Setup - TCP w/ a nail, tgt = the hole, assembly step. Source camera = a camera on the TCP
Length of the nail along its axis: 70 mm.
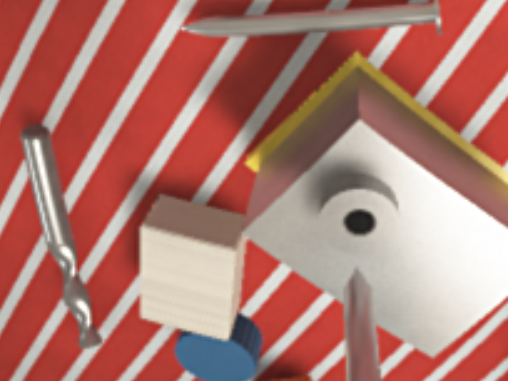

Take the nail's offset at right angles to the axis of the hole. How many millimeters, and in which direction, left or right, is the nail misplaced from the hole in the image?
0.9 mm, left
